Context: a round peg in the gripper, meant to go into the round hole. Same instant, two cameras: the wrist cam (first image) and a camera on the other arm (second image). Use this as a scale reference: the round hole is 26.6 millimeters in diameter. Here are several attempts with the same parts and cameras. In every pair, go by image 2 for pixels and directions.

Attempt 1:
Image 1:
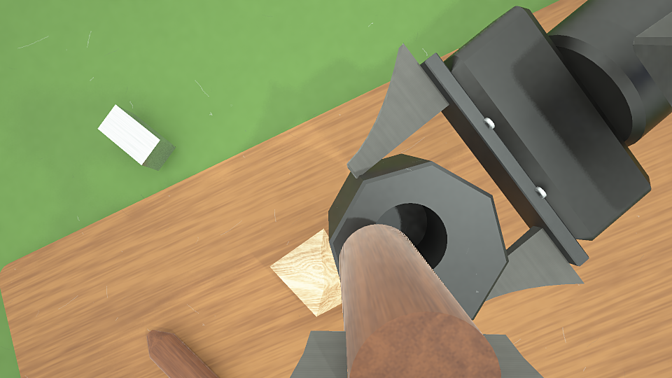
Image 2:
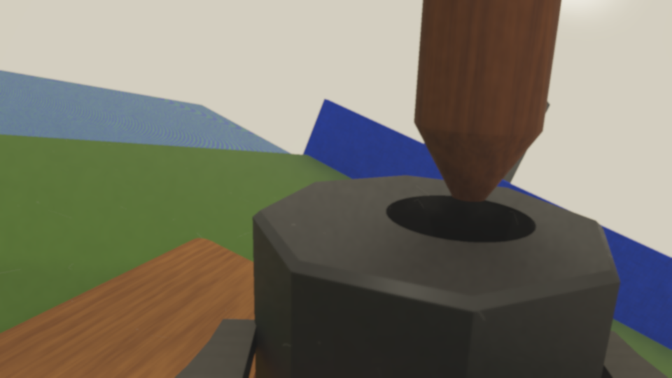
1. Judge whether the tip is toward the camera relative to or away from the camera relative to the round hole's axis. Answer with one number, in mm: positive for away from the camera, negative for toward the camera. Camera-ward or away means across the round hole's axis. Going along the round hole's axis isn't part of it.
13
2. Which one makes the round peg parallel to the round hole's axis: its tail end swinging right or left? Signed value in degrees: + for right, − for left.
-0.1
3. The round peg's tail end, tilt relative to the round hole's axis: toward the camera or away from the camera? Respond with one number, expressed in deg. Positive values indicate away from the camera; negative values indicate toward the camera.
0.2
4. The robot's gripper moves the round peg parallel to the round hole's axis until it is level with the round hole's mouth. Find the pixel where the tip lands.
x=468, y=197
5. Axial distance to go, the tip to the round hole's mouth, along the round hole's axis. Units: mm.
0 mm

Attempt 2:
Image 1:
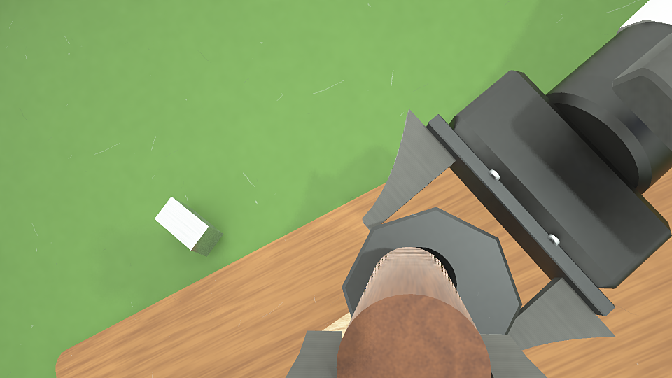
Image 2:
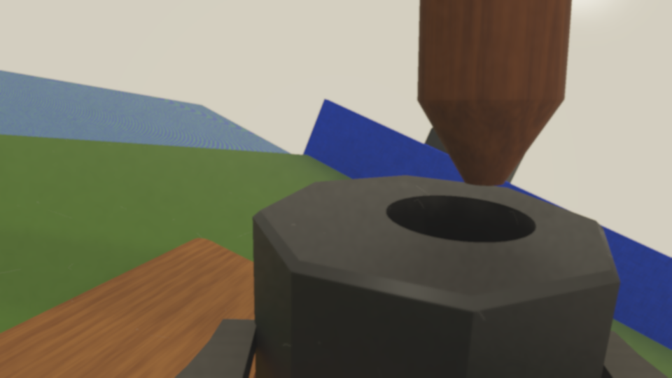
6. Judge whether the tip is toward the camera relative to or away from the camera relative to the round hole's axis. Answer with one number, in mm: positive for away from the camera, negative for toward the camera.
2
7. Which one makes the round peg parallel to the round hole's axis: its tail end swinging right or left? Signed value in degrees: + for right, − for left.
3.4
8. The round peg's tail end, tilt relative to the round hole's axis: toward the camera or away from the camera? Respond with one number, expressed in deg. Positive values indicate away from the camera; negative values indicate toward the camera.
4.6
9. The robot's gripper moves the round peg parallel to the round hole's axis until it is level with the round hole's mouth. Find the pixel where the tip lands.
x=480, y=214
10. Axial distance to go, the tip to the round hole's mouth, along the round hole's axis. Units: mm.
6 mm

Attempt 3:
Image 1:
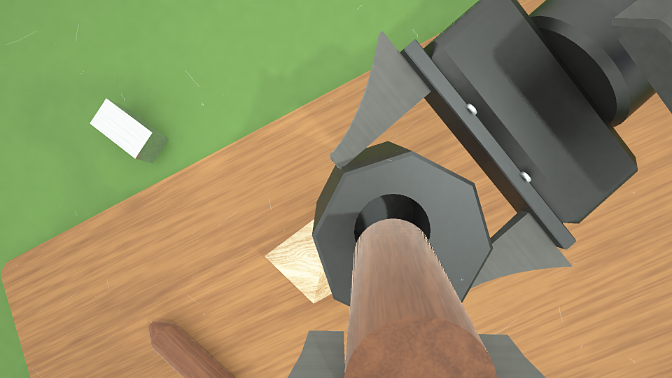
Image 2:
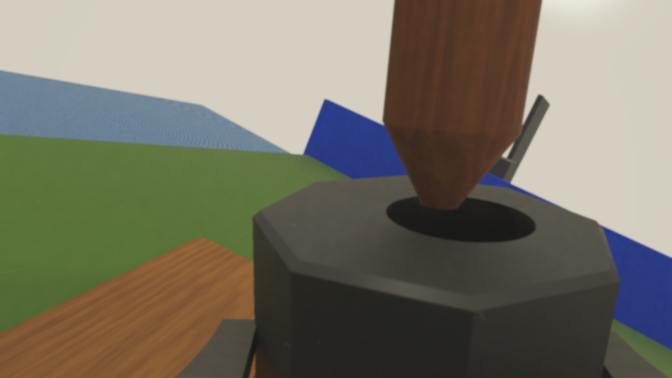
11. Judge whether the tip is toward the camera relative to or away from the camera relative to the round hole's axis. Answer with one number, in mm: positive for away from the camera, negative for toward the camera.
3
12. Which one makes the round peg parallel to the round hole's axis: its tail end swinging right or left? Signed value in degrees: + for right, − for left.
-2.2
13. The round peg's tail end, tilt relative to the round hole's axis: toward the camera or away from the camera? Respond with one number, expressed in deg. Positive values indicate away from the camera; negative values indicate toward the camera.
3.6
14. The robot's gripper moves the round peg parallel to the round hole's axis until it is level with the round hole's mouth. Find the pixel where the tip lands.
x=438, y=209
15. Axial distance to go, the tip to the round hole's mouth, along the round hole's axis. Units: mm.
1 mm

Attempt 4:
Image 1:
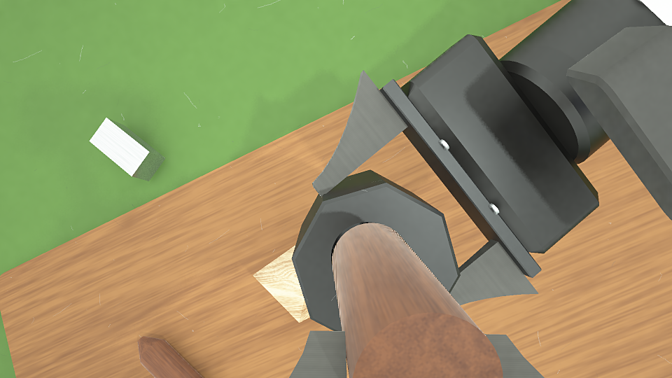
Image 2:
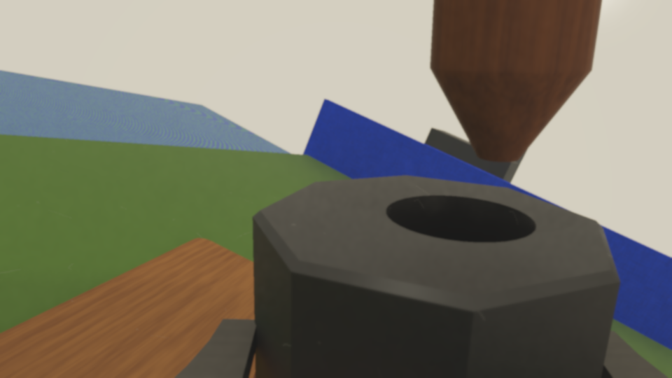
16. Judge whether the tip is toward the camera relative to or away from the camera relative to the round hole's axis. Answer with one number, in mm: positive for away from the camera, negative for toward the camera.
-1
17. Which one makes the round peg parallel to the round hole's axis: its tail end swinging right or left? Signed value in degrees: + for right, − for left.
1.2
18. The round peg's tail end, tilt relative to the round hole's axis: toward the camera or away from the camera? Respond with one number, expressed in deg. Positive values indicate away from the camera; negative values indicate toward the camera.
-1.7
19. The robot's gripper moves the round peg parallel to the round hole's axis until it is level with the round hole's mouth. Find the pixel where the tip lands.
x=490, y=220
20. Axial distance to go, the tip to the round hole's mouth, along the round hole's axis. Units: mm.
12 mm
